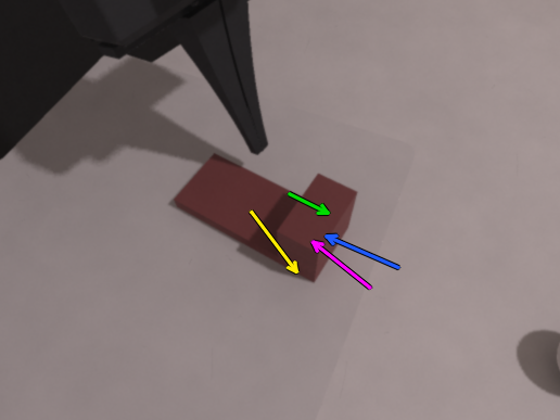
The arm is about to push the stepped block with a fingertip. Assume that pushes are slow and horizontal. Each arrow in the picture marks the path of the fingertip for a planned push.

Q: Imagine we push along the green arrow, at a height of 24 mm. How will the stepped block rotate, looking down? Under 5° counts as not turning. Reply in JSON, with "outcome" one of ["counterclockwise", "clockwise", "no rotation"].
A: {"outcome": "clockwise"}

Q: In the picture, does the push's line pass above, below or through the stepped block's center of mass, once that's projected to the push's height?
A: Above it

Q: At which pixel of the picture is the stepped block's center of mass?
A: [284, 218]

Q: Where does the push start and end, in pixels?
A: From [289, 193] to [327, 213]
